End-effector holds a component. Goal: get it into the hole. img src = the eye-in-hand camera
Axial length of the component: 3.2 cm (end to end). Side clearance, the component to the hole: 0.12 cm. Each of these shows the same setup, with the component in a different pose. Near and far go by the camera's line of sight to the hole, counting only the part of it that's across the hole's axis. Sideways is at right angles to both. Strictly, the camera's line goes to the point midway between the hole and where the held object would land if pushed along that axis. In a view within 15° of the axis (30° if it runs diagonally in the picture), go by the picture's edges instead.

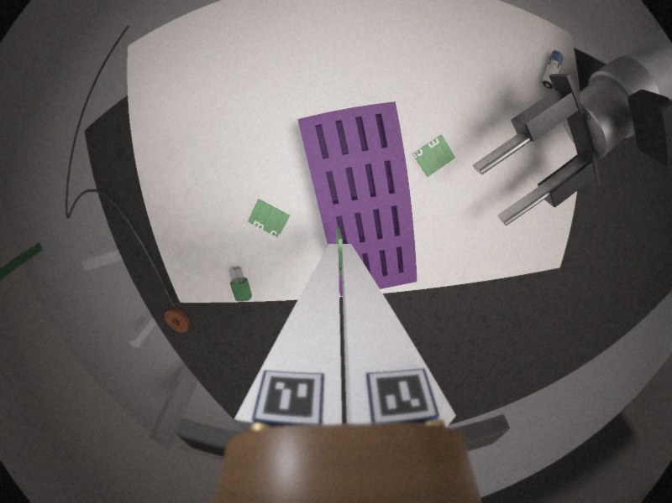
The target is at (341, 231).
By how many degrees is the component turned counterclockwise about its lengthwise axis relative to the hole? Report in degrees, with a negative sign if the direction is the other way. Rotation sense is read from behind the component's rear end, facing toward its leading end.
-12
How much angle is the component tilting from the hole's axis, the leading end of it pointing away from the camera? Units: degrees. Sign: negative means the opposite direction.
+6
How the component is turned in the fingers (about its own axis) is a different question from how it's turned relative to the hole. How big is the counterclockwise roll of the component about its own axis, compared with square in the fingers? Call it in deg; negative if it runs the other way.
0
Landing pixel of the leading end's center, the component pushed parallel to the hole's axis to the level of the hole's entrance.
(337, 232)
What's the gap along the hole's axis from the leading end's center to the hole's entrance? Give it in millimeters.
21.9 mm

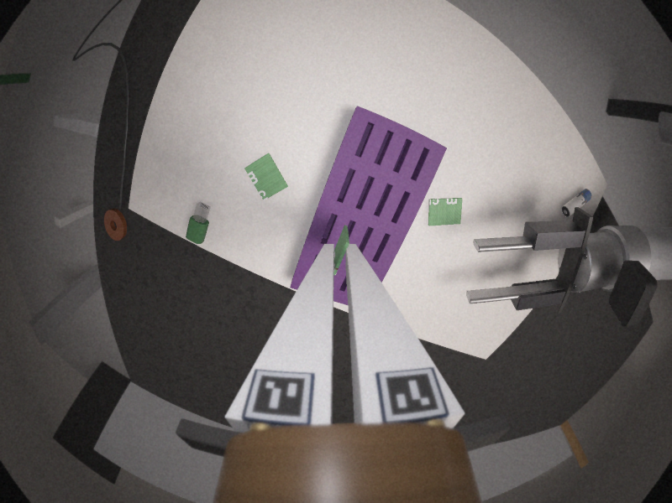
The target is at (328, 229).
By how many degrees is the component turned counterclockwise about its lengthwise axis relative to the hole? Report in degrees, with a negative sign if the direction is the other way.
0
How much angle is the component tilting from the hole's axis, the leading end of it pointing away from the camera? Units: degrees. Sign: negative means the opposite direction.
0
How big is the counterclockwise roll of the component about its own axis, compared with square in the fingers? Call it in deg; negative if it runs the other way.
-21
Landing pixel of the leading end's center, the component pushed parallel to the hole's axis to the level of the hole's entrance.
(339, 233)
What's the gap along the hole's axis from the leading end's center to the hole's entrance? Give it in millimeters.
13.0 mm

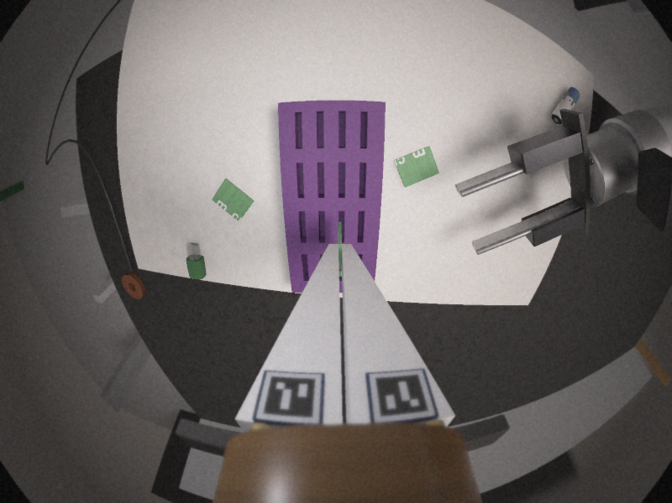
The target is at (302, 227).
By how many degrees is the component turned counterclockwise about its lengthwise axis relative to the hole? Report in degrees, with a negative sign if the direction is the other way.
0
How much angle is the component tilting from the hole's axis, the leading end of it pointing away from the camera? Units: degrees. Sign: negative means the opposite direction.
-4
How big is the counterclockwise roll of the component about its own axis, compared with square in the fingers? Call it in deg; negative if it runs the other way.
0
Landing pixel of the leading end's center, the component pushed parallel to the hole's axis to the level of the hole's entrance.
(339, 229)
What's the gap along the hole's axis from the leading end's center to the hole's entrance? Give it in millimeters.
12.7 mm

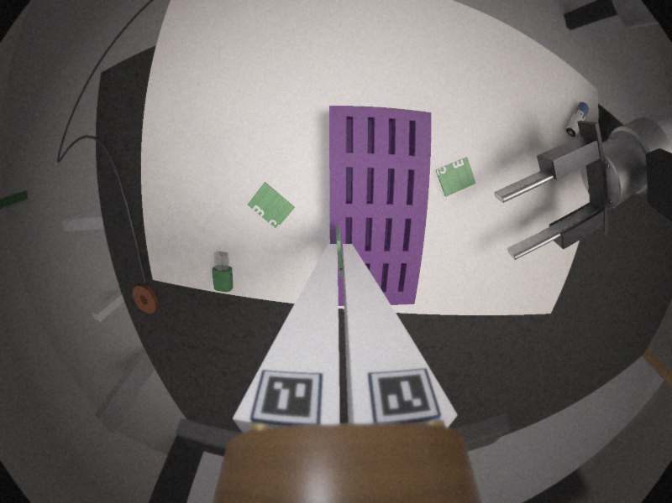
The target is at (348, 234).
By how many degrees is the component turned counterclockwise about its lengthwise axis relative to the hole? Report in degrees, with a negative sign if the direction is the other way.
+5
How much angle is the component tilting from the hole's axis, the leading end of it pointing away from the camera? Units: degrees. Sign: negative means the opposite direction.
-3
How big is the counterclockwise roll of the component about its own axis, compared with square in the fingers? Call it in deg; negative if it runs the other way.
+5
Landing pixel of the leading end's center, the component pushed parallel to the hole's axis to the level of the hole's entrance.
(339, 238)
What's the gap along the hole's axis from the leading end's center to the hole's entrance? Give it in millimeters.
Unclear from this far: about 0 to 9 mm. A closer look would help.

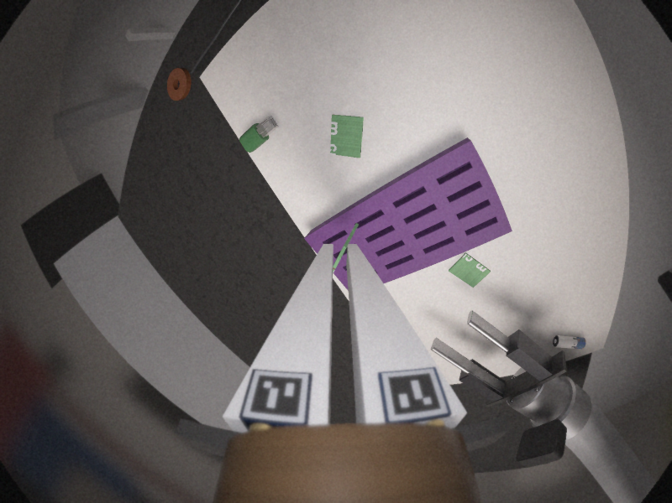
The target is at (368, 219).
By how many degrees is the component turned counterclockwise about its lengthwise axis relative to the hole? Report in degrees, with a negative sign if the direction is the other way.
+29
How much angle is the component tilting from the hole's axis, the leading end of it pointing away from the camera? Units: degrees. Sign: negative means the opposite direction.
+2
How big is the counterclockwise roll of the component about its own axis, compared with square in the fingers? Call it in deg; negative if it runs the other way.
-22
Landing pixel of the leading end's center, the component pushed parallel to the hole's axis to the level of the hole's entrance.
(358, 223)
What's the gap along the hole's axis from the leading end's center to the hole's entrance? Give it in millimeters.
20.6 mm

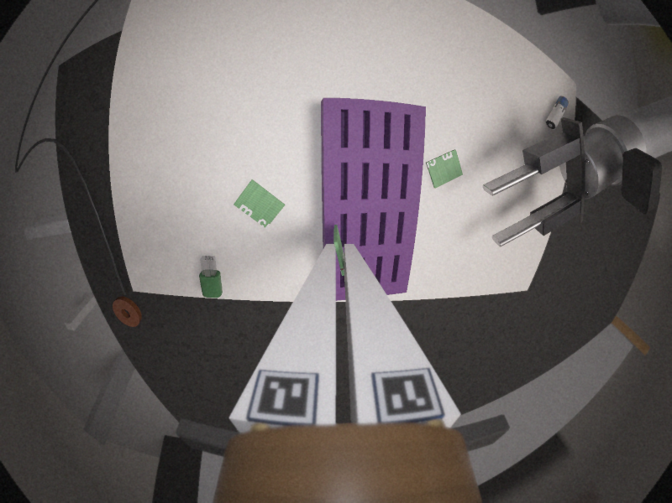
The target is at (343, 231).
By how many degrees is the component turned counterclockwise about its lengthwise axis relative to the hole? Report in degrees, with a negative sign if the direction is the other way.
+12
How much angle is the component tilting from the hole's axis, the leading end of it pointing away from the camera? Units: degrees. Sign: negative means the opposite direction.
+4
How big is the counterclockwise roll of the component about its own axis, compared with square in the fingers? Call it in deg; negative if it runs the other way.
+12
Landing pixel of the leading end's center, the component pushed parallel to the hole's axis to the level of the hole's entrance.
(338, 238)
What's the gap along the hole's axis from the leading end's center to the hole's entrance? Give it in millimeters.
2.7 mm

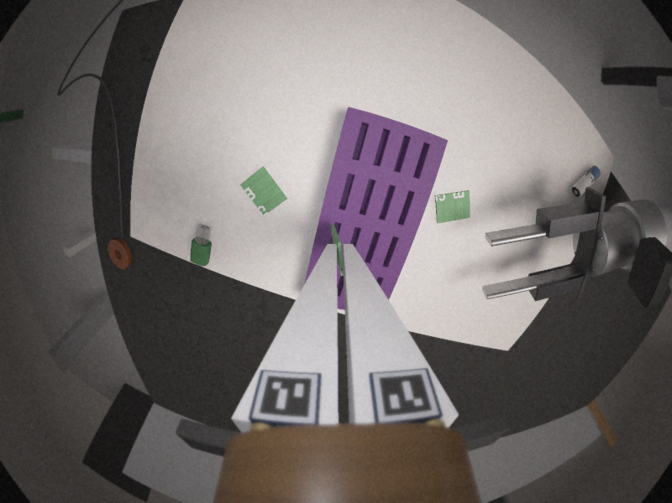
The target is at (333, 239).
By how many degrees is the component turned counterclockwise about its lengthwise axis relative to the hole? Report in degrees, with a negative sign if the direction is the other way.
+20
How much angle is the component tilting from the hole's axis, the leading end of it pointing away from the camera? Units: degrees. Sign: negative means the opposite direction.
-2
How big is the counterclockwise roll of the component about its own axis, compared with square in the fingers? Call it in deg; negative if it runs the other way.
+6
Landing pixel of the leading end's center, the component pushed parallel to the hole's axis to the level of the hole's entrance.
(334, 236)
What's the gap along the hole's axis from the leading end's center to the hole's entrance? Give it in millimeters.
3.6 mm

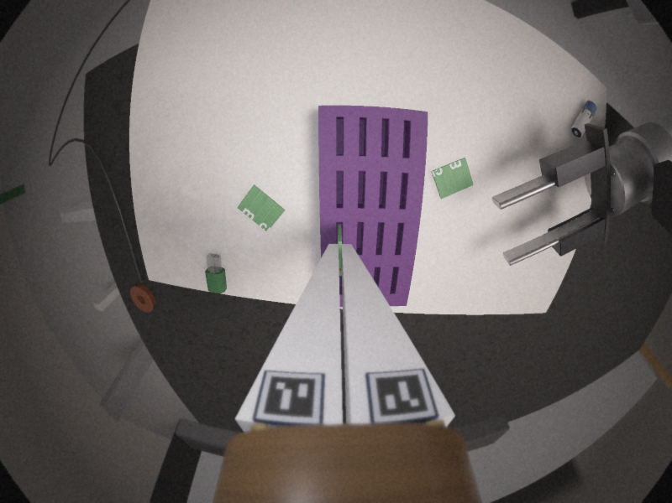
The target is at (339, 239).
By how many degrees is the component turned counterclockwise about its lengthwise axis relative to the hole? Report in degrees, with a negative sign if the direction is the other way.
0
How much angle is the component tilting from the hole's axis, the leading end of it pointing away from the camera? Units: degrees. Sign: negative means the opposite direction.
0
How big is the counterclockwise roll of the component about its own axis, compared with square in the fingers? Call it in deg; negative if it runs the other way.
0
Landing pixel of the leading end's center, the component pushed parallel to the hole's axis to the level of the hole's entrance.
(339, 239)
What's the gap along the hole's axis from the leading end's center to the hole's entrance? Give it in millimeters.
0.7 mm
